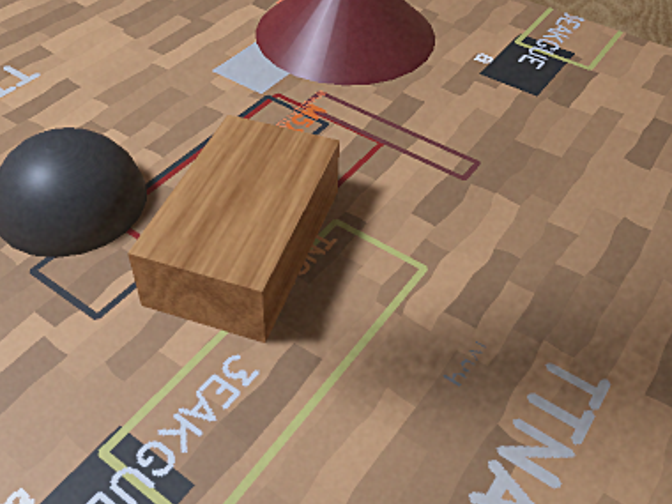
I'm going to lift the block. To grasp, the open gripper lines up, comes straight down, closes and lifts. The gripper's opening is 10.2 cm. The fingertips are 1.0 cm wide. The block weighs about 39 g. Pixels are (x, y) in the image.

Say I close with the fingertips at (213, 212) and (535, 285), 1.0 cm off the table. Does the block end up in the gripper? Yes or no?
No
